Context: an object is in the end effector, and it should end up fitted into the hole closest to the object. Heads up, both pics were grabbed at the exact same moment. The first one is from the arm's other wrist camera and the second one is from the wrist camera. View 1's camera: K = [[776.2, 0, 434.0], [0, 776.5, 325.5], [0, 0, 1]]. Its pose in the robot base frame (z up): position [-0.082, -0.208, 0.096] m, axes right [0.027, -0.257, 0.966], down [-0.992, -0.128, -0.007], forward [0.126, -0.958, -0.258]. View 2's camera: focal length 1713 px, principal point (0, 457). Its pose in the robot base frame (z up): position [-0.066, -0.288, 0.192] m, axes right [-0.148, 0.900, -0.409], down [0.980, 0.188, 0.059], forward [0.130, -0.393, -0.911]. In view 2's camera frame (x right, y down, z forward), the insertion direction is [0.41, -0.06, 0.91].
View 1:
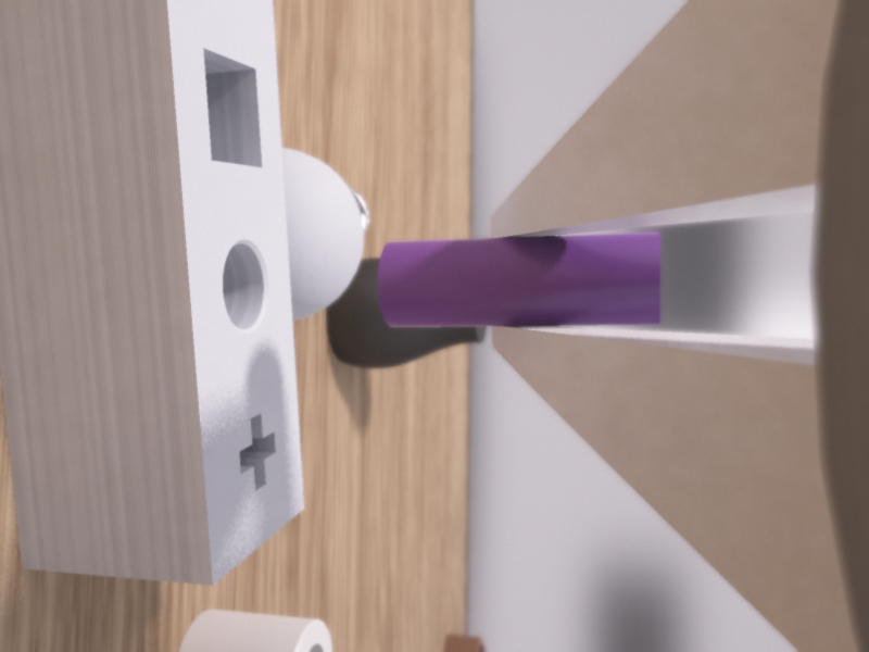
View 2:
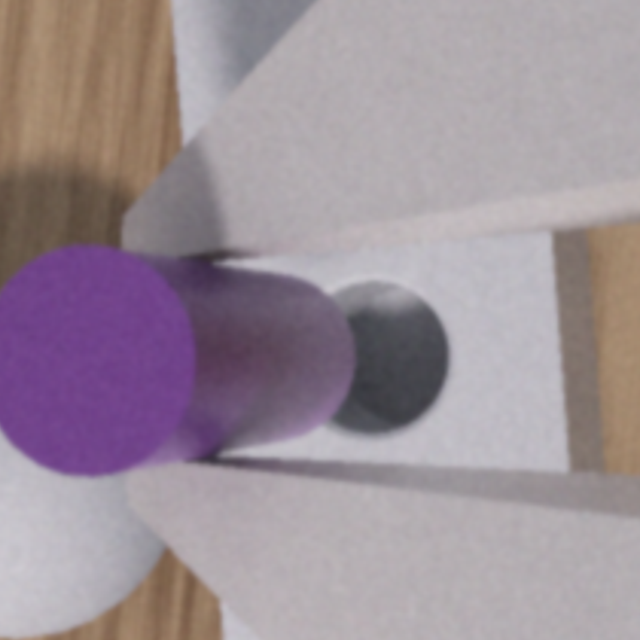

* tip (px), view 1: (391, 284)
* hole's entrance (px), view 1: (246, 286)
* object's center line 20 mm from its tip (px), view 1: (515, 281)
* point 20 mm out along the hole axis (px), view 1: (361, 284)
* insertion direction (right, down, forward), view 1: [-0.97, 0.01, 0.26]
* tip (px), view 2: (270, 357)
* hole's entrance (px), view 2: (370, 357)
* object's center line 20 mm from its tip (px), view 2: (195, 359)
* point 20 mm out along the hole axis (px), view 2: (318, 358)
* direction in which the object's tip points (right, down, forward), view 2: [0.41, -0.06, 0.91]
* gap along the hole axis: 2.42 cm
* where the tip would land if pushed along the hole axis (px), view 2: (339, 356)
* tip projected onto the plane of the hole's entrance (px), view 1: (255, 287)
